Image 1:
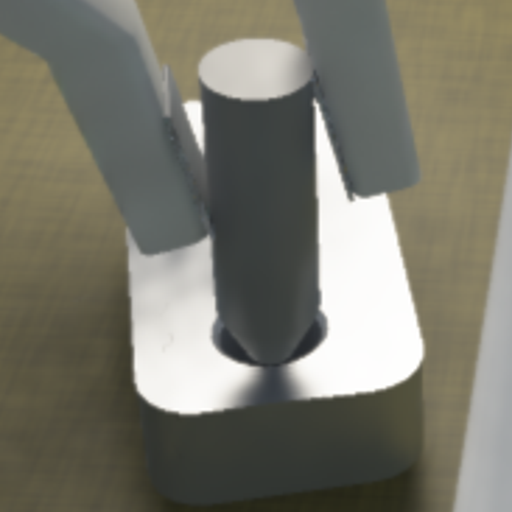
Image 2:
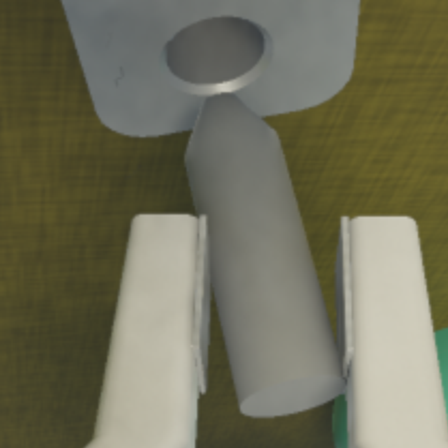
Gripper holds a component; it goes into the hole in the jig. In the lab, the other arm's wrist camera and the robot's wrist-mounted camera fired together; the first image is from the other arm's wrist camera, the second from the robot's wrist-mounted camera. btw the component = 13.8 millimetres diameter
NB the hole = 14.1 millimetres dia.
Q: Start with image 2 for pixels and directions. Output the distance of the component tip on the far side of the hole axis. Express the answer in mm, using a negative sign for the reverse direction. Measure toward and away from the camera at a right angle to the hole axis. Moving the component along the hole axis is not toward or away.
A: 7.4

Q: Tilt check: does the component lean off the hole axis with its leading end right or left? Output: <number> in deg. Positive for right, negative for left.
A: -1

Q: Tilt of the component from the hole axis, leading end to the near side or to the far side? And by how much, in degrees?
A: Near side, 1°

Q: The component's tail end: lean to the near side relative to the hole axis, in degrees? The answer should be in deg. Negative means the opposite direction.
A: -1

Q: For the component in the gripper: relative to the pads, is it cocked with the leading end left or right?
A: Left
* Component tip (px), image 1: (271, 350)
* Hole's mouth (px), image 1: (270, 329)
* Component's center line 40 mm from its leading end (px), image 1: (258, 107)
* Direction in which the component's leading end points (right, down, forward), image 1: [-0.10, 0.81, 0.58]
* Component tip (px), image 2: (220, 104)
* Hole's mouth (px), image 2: (217, 58)
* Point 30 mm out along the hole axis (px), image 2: (259, 242)
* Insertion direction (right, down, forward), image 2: [-0.20, -0.88, 0.44]
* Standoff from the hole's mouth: 2.3 mm
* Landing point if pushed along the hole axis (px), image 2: (217, 91)
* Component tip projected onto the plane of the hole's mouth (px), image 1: (272, 363)
